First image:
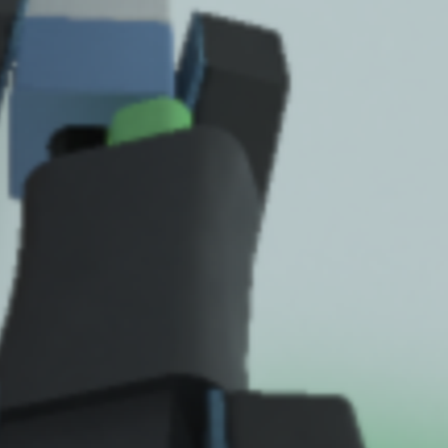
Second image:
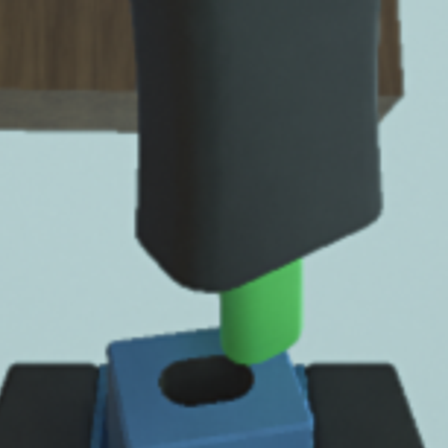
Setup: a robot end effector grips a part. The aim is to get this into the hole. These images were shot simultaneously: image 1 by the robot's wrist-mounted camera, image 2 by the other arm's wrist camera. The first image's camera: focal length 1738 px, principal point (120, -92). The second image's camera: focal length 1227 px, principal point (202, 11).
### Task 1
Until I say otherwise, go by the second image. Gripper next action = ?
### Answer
Swing the part's tail end 3° right, pivoting on its tip. Twist it 20° clockwise, as seen from its tail end. Shift the part 4.7 mm left and 5.1 mm towards the camera. Then guide it straight in.

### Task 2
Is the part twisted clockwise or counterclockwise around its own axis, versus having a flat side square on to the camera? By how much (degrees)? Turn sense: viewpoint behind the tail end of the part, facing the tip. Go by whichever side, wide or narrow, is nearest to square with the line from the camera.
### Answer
34° counterclockwise
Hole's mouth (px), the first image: (89, 149)
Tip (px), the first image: (151, 122)
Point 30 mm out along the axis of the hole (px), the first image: (76, 339)
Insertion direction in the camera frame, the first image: [0.02, -0.40, 0.92]
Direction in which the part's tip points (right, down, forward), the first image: [0.08, -0.38, 0.92]
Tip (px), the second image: (261, 338)
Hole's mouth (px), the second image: (206, 379)
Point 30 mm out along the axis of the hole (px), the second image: (217, 95)
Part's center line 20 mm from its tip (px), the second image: (259, 162)
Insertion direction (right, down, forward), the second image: [-0.03, 0.87, 0.49]
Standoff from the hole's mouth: 0.4 mm
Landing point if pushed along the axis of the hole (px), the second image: (261, 341)
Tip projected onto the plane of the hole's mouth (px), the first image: (151, 120)
